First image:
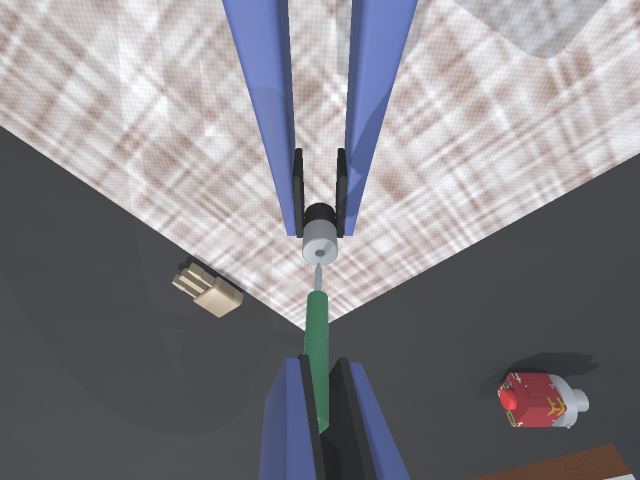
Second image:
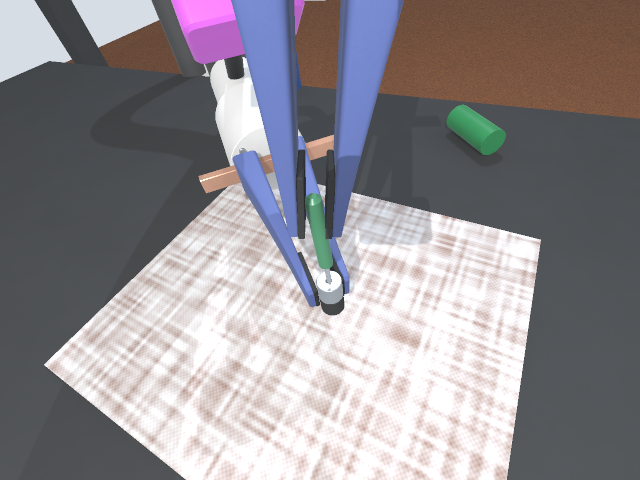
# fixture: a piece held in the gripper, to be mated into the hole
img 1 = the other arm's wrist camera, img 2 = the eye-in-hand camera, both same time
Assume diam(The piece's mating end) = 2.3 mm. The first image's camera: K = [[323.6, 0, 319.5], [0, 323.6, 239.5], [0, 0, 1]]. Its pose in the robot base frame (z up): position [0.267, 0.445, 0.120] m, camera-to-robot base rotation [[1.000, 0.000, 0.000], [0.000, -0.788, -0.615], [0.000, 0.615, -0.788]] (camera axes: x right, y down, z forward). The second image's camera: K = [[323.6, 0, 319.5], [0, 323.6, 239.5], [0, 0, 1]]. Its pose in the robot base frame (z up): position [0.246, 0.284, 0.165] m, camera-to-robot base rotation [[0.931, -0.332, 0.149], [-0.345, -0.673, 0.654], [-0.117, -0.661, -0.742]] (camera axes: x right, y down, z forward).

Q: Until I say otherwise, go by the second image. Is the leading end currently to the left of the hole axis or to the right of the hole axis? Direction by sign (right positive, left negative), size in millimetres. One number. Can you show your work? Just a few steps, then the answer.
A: Leading end at [330, 285], hole at [328, 280]
Gap along the axis ≈ 1.1 mm
Pushed straight in, it lands at [330, 286]
Its miss has a component of 0.7 px right
Scale that way ≈ 2.08 px/mm
Offset = 0.7 / 2.08 = 0.3 mm
So: +0.3
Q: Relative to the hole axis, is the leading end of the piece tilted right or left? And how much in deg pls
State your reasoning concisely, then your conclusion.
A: Leading end at [330, 285]
50 mm back along its center line: [314, 206]
If it were straight, that would be at [317, 207]
The difference has a component of 2.8 px left
At about 2.76 px/mm, that's 2.8 / 2.76 = 1.0 mm
Its tail end leans asin(1.0 / 50) = 1° that way, so its leading end points right
So: Right, 1°
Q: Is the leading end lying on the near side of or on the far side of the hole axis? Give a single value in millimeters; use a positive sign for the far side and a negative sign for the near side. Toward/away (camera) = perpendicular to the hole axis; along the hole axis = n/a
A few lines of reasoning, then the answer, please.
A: The second image: leading end at [330, 285], hole at [328, 280]
The first image: leading end at [318, 262], hole at [320, 253]
Let g be the gap along the axis, d the offset away from the second image's camera, and s the offset to the right in the second image
s ≈ 0.3 mm
In the second image it looks -2.1 mm out along the axis: 0.57 g + 0.82 d = -2.1
In the first image it looks 3.2 mm out along the axis: 0.65 g - 0.74 d + 0.18 s = 3.2
Solving: g = 1.1 mm, d = -3.3 mm
So: -3.3
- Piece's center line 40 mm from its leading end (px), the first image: [315, 367]
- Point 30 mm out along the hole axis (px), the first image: [320, 324]
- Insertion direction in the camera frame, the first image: [0.00, -0.62, 0.79]
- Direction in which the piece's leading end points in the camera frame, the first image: [0.02, -0.60, 0.80]
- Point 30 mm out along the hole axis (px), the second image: [321, 239]
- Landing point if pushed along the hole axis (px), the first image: [318, 260]
